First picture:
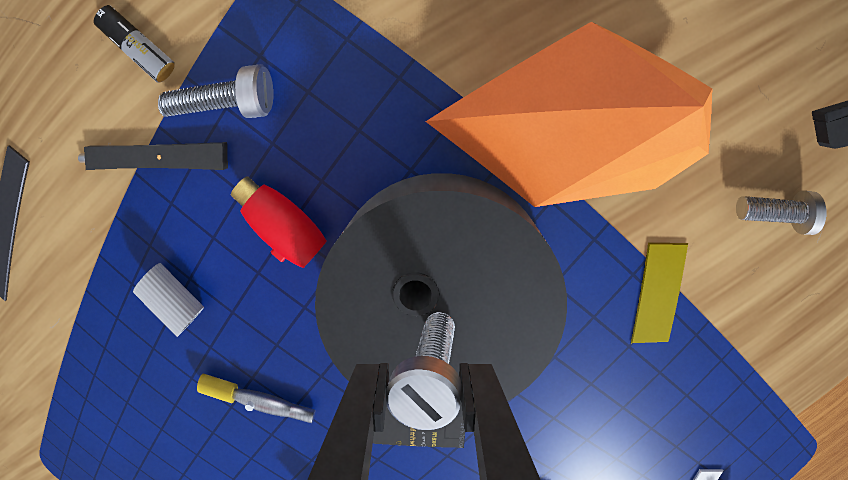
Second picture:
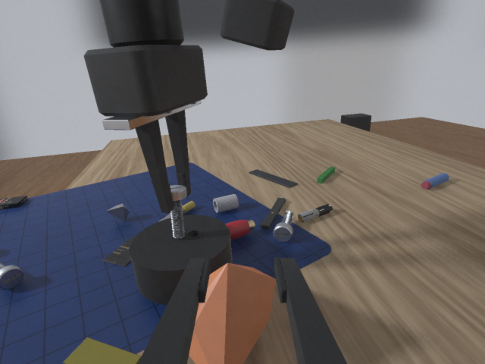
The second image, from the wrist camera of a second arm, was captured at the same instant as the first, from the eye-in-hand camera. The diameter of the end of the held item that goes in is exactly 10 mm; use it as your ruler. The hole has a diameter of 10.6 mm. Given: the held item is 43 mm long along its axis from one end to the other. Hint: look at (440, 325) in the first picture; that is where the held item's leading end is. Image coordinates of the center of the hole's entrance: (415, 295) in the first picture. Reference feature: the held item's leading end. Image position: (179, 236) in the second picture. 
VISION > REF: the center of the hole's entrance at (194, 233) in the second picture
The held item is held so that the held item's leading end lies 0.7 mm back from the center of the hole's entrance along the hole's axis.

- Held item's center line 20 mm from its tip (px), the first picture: (432, 356)
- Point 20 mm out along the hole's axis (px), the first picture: (411, 324)
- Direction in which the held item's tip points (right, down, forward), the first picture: [0.13, -0.29, 0.95]
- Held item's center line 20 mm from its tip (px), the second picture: (176, 214)
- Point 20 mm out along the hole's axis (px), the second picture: (191, 213)
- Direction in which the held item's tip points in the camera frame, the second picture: [0.02, 0.96, 0.29]
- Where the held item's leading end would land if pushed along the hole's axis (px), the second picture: (179, 236)
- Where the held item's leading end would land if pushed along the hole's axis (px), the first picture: (440, 324)

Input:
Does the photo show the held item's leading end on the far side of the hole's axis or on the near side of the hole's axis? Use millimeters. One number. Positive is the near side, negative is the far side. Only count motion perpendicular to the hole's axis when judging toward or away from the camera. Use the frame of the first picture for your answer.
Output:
-9.6

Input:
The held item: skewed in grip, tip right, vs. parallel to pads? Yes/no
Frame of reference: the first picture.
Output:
Yes

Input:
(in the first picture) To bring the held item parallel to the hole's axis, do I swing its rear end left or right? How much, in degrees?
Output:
5° right

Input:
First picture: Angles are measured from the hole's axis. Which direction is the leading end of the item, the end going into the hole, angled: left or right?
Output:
right
